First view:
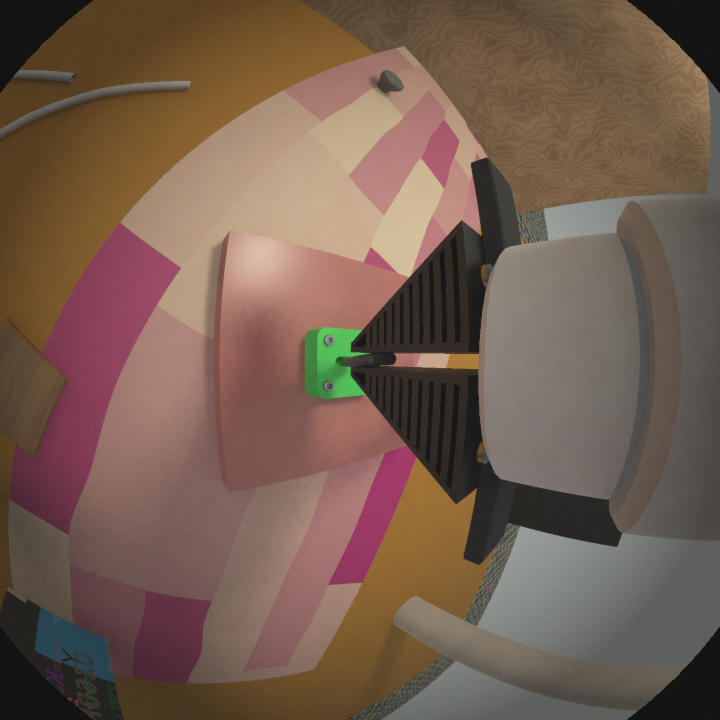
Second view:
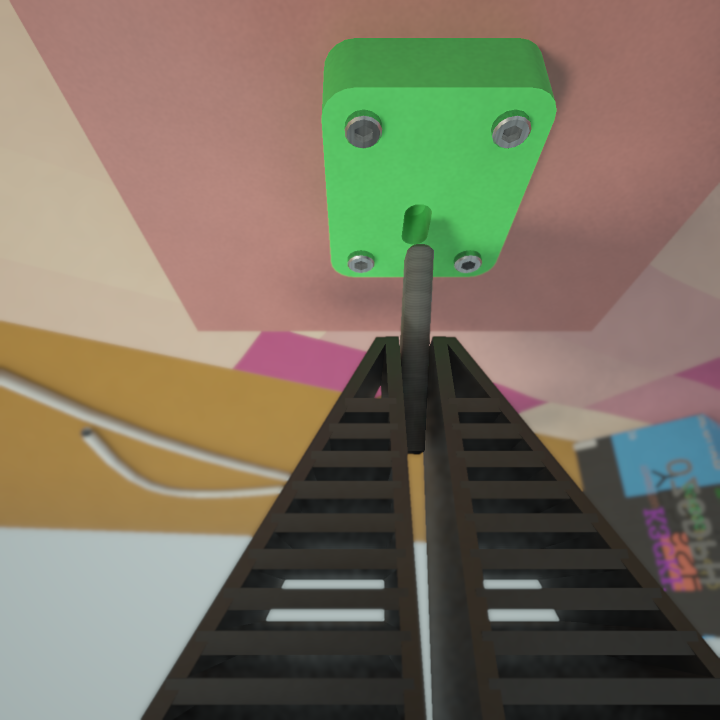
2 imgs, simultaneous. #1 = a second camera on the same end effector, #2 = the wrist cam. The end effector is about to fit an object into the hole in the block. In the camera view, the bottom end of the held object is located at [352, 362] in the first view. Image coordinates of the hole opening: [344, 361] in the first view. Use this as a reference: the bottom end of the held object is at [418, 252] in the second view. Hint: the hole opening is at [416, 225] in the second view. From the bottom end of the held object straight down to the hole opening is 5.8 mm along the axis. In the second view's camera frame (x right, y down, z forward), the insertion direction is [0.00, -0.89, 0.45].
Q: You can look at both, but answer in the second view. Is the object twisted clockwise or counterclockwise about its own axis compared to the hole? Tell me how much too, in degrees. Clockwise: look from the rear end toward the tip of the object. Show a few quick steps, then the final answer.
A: Across its tip, its midline runs from [409, 251] to [428, 252]
Matched to the hole, that would run from [409, 251] to [428, 252]
So it's rolled about 0°
=> 0°
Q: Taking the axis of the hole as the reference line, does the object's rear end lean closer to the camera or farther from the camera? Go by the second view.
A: farther
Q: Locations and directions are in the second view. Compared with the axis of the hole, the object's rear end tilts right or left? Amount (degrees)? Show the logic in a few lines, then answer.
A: Tip at [418, 252]
30 mm back along its center line: [409, 439]
If it were straight, that would be at [431, 429]
The difference has a component of 24.7 px left
At about 6.94 px/mm, that's 24.7 / 6.94 = 3.6 mm
Its rear end leans asin(3.6 / 30) = 7° that way, so its tip points right
=> 7° left
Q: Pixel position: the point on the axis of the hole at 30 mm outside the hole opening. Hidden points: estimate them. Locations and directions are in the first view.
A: [394, 363]
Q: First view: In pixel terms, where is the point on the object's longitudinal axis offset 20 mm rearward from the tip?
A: [370, 360]
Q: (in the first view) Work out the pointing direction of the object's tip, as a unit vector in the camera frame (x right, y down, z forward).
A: [-0.35, 0.04, 0.94]
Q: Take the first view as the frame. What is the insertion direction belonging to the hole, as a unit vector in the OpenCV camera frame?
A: [-0.66, -0.02, 0.75]
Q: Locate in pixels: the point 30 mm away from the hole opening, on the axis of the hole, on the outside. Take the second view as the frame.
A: [428, 390]
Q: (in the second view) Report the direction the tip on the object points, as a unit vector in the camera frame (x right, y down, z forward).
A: [0.06, -0.99, 0.10]
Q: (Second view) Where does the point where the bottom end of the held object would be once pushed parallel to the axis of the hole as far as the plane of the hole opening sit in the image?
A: [416, 225]
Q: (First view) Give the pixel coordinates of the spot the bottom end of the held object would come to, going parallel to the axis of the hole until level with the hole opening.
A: [344, 361]
